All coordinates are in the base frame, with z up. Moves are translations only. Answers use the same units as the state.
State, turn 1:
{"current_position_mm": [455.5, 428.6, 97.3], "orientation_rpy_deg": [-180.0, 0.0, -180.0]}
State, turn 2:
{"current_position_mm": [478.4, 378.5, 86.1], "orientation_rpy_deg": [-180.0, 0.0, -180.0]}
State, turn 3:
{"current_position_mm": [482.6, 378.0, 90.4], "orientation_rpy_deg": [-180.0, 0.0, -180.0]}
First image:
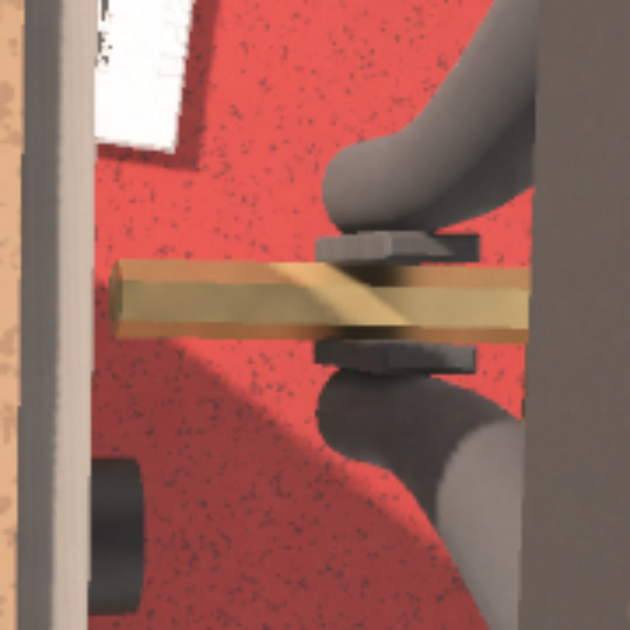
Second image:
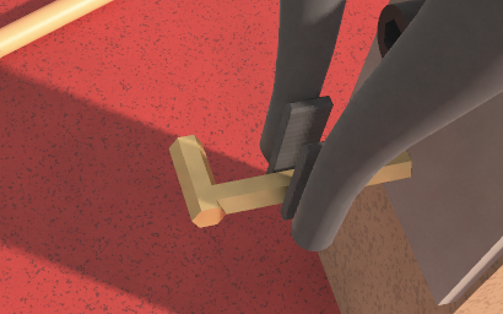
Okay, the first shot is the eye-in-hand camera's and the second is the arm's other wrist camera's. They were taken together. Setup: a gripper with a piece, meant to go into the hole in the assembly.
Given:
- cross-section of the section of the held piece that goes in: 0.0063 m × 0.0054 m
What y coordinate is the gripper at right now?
378.0
